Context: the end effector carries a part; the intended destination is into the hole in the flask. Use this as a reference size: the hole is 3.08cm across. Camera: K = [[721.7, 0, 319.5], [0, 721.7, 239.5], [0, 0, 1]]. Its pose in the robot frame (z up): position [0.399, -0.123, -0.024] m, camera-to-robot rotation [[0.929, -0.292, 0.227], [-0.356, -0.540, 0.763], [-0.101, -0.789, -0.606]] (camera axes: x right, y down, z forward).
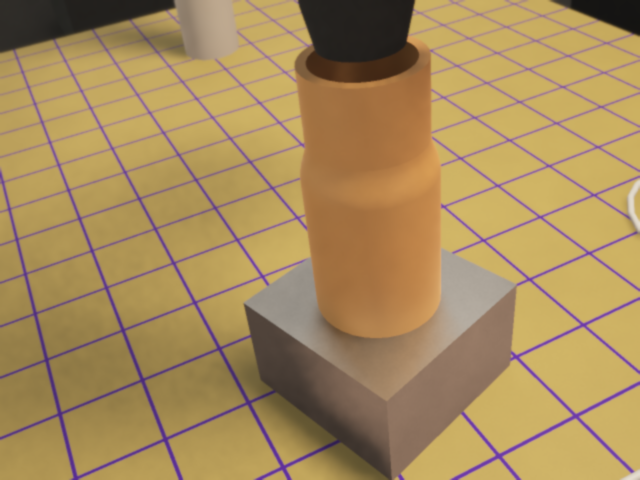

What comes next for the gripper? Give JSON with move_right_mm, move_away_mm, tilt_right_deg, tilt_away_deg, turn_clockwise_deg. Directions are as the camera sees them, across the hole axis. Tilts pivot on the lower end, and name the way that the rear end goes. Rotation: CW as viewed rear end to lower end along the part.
{"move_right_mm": 0.1, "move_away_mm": -0.1, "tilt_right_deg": 0, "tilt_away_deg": 0, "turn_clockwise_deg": 0}
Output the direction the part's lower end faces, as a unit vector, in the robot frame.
[0.00, 0.00, -1.00]
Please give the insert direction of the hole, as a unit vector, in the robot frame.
[0.00, 0.00, -1.00]
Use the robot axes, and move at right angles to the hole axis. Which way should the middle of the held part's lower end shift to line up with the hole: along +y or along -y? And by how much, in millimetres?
0 mm
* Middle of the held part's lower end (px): (360,43)
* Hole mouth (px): (361,57)
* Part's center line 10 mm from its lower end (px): (357,6)
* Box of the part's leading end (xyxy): [314, 25, 406, 62]
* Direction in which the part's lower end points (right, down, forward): [0.10, 0.79, 0.60]
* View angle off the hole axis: 66°
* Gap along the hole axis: 4 mm
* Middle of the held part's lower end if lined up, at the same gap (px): (360,43)
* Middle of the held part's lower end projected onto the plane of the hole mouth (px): (361,57)
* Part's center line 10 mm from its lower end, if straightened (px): (357,6)
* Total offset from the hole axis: 0 mm
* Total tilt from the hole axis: 0°
